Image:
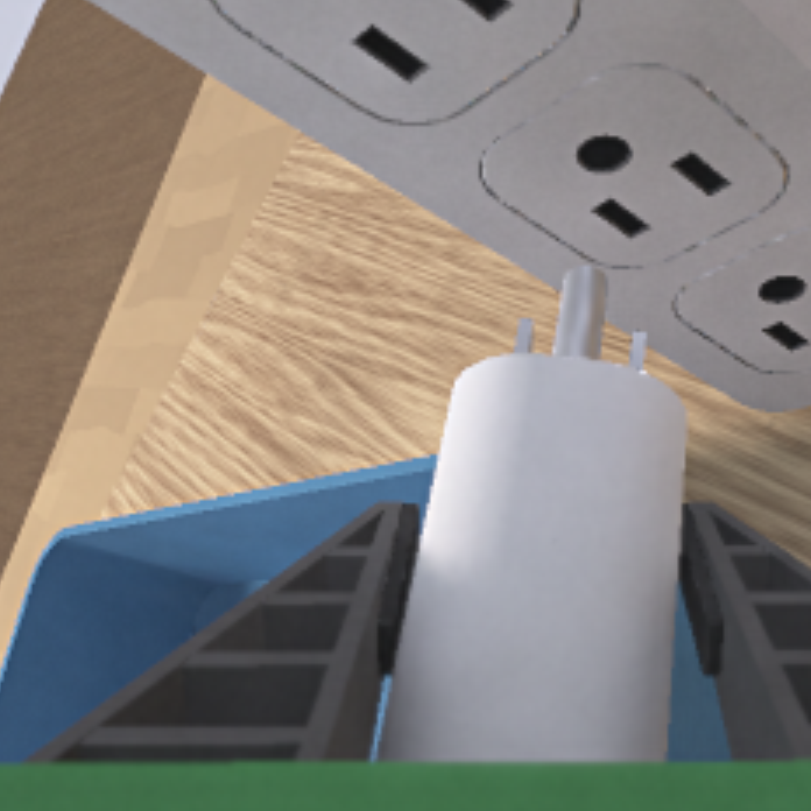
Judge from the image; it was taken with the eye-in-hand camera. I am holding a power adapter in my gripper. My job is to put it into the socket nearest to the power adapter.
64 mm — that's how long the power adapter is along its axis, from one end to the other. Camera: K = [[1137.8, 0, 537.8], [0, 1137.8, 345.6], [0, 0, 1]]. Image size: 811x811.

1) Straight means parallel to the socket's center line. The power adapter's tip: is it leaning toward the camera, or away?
away
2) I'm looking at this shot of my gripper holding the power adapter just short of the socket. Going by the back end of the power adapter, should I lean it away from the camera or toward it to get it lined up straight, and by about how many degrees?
Away from the camera, 5°
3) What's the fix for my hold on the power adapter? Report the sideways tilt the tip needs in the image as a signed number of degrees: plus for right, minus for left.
-7°
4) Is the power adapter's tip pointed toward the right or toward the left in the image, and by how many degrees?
Toward the right, 7°
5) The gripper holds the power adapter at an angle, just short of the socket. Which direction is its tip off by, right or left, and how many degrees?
Right, 7 degrees
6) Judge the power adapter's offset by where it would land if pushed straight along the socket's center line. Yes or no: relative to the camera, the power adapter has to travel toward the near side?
No
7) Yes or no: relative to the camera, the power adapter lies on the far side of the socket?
No
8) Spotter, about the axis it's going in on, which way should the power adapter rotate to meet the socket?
Counterclockwise
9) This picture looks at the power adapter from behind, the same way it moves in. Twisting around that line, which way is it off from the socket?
Clockwise.
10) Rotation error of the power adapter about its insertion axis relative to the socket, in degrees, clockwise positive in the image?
+44
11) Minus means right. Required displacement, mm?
-7 mm
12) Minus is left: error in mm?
-7 mm
